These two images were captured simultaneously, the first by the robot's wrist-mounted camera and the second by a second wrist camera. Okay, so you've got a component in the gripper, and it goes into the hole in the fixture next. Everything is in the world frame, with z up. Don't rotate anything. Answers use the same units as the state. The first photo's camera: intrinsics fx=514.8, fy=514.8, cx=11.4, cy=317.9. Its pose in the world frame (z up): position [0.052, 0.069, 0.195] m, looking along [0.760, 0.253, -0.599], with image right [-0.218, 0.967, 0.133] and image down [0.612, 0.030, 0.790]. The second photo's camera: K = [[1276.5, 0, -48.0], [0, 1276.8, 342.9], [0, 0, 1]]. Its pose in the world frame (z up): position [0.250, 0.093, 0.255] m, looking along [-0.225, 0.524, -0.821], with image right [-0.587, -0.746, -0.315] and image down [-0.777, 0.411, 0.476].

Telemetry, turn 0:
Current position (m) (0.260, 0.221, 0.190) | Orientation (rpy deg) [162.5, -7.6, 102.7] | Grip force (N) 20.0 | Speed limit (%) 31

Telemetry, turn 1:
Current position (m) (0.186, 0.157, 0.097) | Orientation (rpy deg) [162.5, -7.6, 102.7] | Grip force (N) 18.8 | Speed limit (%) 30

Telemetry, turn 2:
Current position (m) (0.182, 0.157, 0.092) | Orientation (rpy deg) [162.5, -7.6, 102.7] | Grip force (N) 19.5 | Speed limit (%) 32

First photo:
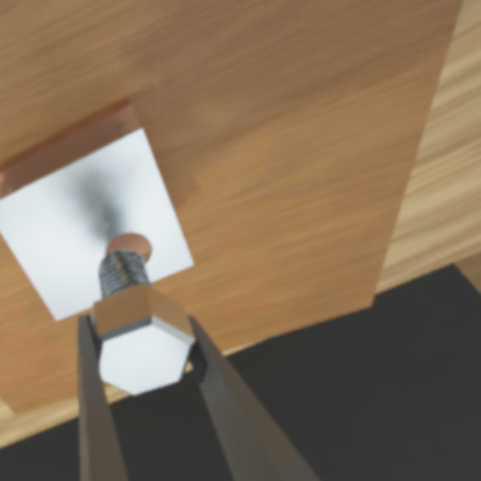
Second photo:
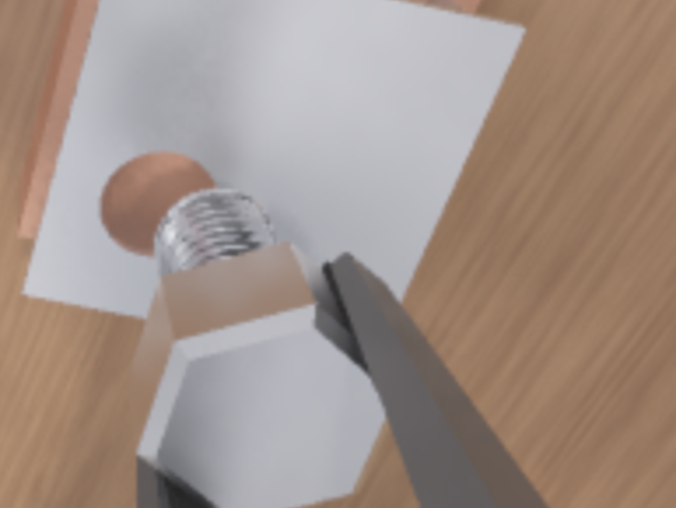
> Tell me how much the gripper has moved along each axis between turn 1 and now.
(-0.004, 0.000, -0.005)

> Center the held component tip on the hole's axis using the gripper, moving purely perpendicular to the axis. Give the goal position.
(0.184, 0.164, 0.094)
